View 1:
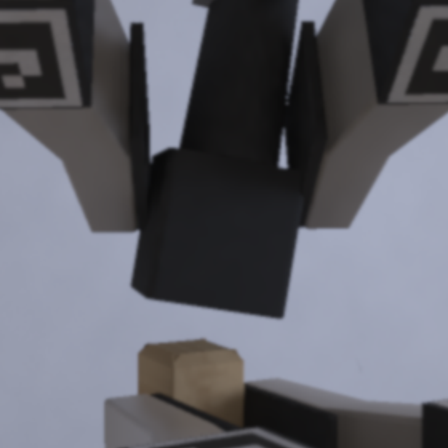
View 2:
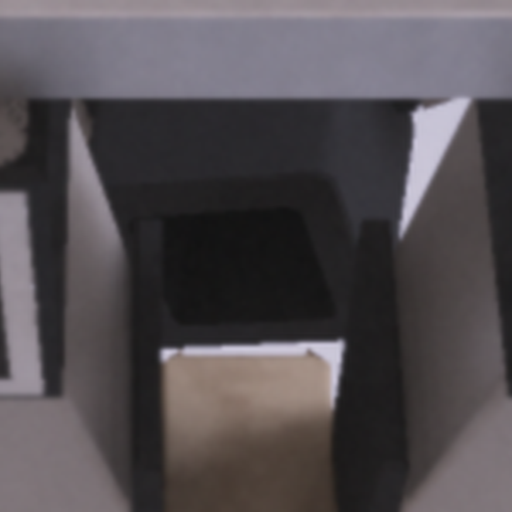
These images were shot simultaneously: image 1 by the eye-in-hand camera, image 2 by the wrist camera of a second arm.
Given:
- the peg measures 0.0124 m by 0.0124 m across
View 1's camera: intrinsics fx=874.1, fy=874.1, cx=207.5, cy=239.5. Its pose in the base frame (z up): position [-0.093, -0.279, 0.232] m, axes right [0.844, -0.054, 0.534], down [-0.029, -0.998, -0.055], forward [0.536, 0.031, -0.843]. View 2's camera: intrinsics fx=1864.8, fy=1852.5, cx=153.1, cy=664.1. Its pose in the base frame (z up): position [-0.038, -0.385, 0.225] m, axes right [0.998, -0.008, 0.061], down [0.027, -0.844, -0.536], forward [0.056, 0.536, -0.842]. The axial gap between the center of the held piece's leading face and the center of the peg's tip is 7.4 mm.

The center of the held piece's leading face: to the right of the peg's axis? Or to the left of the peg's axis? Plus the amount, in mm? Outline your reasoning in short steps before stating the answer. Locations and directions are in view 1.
Leading end at [202, 302], peg at [190, 346]
Gap along the axis ≈ 7.4 mm
Pushed straight on, it lands at [202, 352]
Its miss has a component of 12.1 px to the right
Scale that way ≈ 6.69 px/mm
Offset = 12.1 / 6.69 = 1.8 mm
Answer: Right, 1.8 mm

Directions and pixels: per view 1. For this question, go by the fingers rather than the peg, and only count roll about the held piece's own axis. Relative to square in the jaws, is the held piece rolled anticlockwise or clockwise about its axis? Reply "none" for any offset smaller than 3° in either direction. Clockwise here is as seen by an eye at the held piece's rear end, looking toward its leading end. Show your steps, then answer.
Across its leading end, its midline runs from [136, 292] to [267, 312]
Square in the fingers, that would run from [135, 291] to [269, 313]
So it's rolled about 9° anticlockwise
Answer: Anticlockwise

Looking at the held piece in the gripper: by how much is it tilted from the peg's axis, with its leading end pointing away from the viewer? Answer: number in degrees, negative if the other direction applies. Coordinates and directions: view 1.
-4

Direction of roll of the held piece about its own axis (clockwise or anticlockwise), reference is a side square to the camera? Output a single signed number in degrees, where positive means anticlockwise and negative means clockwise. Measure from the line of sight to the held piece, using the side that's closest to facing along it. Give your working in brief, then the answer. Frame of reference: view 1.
Across its leading end, its midline runs from [136, 292] to [267, 312]
Square to the camera, that would run from [136, 291] to [269, 313]
So it's rolled about 12° anticlockwise
Answer: 12

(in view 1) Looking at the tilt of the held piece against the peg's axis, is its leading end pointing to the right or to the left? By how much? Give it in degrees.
Left, 9°

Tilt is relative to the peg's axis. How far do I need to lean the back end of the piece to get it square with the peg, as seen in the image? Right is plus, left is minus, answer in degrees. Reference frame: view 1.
-9°

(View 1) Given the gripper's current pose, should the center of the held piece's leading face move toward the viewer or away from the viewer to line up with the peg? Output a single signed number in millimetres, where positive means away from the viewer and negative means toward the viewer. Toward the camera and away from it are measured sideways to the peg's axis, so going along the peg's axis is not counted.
4.7

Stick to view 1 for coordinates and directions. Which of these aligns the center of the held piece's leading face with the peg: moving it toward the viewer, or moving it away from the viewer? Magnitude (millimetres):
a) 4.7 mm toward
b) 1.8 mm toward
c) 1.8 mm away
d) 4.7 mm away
d

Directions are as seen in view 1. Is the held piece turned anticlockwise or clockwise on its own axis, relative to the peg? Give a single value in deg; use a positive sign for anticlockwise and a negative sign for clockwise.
-18

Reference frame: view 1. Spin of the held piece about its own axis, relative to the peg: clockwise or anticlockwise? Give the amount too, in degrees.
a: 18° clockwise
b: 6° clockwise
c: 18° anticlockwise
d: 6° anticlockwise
a

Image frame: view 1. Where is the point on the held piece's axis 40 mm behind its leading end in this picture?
[247, 32]

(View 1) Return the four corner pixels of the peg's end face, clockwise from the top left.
[143, 343], [204, 337], [238, 349], [174, 355]

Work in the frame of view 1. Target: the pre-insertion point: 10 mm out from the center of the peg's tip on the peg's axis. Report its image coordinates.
[190, 280]

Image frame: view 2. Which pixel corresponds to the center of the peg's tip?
[241, 388]

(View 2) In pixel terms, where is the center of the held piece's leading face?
[234, 269]

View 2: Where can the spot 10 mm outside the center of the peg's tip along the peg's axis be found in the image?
[239, 282]

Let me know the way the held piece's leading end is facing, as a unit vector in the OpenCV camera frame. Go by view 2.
[-0.17, 0.89, -0.42]

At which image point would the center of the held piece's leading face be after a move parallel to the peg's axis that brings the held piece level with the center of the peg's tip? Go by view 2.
[236, 350]
